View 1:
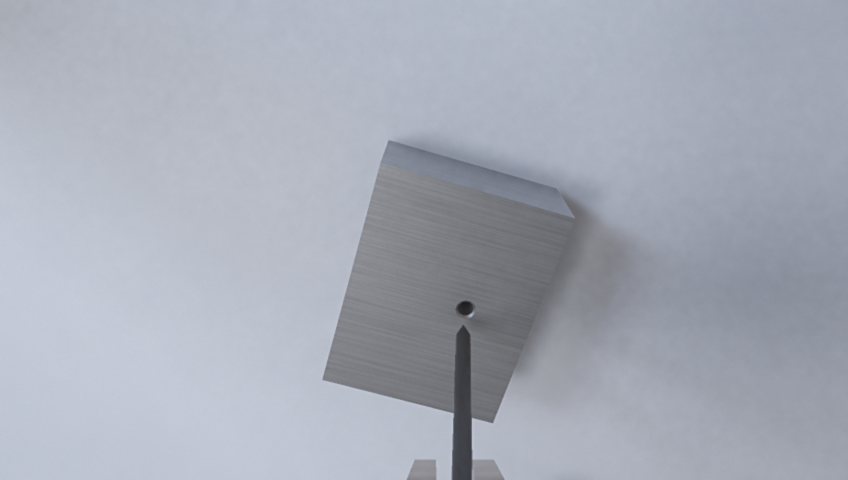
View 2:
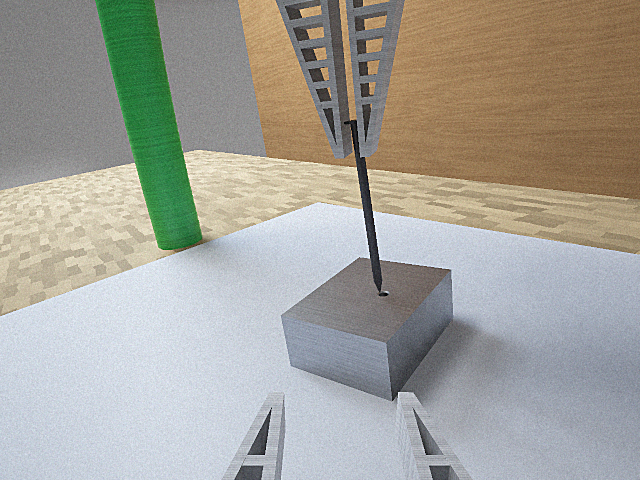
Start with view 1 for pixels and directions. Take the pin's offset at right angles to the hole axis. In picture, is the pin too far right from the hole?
No
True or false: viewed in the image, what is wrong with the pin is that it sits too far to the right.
False
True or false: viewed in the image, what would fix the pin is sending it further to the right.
True
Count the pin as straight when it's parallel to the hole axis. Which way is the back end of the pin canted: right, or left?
It's canted left.
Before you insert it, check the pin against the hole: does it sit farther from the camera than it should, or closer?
Farther
